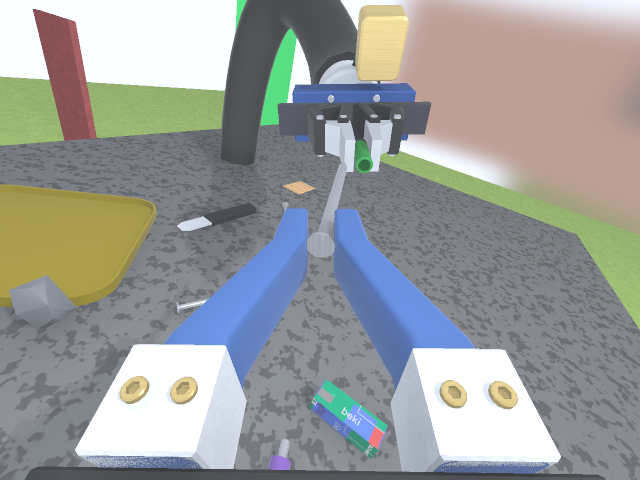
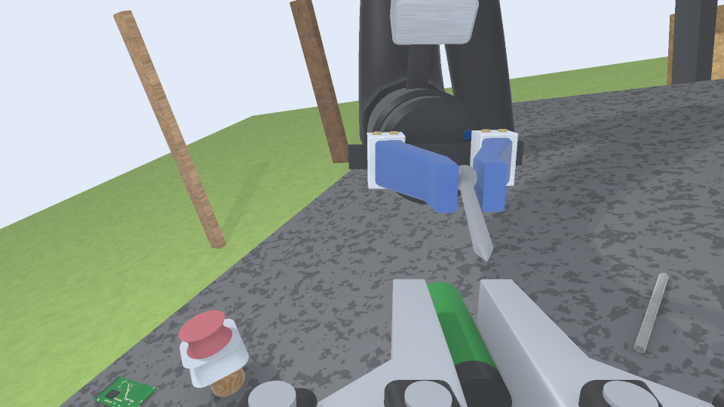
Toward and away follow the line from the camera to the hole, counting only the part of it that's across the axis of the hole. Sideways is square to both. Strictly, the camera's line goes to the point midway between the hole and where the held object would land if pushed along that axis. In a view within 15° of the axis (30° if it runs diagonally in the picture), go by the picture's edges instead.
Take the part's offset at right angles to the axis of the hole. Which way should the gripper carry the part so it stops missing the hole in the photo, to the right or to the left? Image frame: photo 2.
It should carry it to the left.

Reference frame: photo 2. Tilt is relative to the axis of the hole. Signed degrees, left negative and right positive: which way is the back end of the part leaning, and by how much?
+9.5°

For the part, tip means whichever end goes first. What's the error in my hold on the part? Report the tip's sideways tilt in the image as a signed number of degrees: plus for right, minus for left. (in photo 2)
-9.5°
